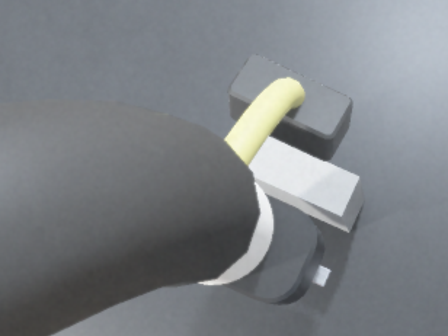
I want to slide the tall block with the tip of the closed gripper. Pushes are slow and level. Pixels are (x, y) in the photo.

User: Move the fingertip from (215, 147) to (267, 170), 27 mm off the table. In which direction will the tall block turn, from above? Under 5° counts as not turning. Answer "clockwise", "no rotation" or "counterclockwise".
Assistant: no rotation

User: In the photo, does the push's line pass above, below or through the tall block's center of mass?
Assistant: Through it

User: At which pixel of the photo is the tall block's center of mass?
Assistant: (303, 184)
